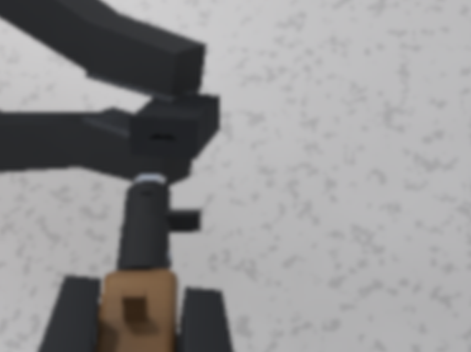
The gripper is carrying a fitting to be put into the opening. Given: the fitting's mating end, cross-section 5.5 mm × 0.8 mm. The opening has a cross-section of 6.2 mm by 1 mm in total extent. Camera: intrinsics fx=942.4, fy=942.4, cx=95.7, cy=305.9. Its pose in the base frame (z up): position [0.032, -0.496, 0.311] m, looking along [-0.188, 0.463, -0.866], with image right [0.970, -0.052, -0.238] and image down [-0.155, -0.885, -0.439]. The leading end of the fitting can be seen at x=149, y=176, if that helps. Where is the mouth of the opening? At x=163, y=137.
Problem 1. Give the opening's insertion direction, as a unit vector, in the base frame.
[0.21, 0.75, -0.63]

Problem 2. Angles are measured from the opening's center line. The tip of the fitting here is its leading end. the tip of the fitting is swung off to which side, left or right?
left

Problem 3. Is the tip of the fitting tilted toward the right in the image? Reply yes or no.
no

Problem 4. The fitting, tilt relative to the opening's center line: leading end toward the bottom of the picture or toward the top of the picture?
Up

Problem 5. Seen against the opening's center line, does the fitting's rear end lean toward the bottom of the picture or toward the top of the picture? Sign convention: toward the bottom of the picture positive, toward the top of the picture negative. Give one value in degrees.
10

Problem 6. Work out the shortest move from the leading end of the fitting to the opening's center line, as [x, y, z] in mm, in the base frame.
[-5.3, 0.8, -0.8]

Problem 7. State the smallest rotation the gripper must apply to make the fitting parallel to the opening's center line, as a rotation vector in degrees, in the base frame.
[-12, -5, -10]

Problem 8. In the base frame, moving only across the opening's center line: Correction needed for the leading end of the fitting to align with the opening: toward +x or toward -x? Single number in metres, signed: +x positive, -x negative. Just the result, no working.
-0.005

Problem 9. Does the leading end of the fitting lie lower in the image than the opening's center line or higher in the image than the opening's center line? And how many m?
0.001 m higher

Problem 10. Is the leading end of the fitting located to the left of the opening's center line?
No

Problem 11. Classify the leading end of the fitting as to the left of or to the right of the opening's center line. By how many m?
0.005 m right
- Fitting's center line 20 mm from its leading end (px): x=145, y=235
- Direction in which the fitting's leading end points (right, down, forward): [0.08, -0.58, 0.81]
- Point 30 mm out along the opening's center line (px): x=120, y=181
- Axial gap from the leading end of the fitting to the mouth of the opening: 0.030 m
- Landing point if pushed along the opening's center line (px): x=188, y=133
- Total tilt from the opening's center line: 17 deg
